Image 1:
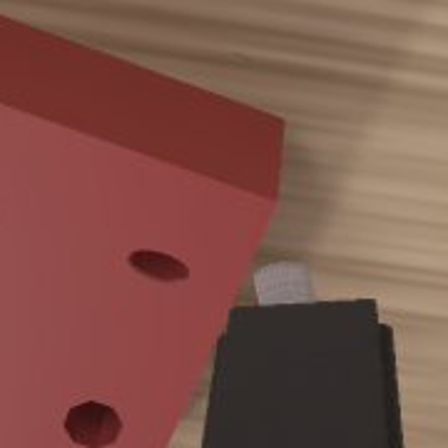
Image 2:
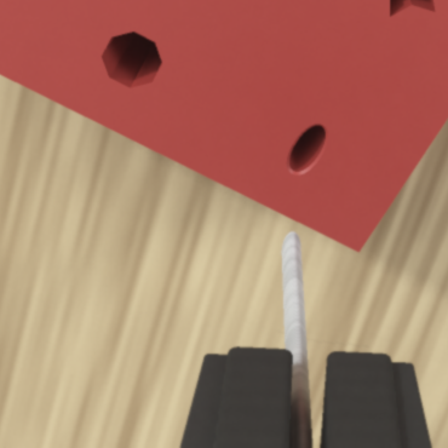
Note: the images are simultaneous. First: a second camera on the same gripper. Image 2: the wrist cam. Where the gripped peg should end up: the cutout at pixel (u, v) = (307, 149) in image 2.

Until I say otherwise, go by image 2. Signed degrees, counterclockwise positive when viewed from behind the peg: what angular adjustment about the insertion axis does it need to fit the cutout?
-26
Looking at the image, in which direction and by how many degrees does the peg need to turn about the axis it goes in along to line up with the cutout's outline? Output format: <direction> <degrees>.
clockwise 26
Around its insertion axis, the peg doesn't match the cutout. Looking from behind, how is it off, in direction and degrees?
Counter-clockwise by 26°
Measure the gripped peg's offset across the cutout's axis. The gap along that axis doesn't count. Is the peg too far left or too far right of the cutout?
left
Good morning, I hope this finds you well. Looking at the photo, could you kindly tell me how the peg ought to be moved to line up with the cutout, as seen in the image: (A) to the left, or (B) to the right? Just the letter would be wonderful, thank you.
B
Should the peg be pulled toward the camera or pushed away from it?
pulled
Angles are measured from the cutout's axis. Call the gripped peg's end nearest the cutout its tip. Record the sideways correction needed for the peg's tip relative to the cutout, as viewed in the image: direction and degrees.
Right, 4°
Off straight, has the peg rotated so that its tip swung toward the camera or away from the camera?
Toward the camera
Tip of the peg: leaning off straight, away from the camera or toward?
Toward
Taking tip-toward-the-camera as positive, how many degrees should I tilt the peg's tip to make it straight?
-10 degrees
